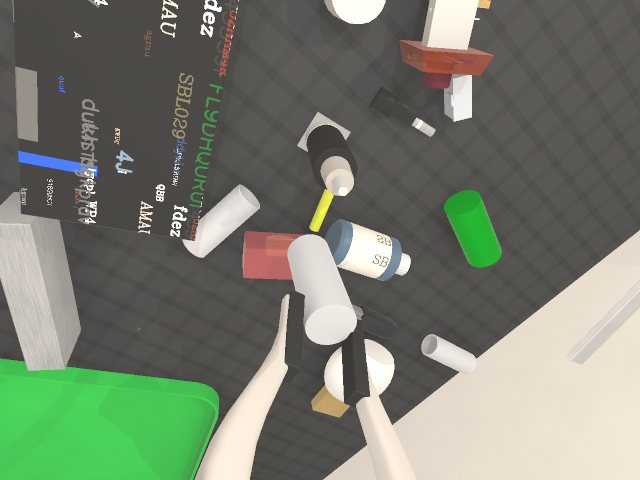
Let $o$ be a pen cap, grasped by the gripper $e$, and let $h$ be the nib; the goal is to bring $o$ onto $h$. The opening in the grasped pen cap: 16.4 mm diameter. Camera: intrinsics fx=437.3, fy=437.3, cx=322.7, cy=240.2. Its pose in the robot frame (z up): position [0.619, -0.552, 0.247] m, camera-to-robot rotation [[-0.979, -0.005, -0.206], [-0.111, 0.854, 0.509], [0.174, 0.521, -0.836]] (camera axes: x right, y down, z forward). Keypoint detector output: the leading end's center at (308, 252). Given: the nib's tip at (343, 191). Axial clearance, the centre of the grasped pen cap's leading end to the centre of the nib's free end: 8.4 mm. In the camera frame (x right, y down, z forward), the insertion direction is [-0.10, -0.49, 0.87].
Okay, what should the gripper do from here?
Tilt the pen cap's back end 5° left and 3° closer to the camera, pivoting on its leading end. Move the pen cap 22.1 mm right and 21.7 mm closer to the camera. Then push it straight on.

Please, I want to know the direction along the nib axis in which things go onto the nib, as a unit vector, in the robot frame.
[-0.07, 0.04, -1.00]

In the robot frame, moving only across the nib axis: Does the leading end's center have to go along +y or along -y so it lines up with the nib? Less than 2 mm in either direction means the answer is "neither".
-y

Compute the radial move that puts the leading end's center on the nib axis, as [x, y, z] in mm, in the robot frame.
[-14.1, -27.5, 0.0]
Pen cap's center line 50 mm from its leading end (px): (331, 324)
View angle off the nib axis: 24°
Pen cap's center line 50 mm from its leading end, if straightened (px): (318, 322)
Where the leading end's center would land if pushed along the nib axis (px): (306, 243)
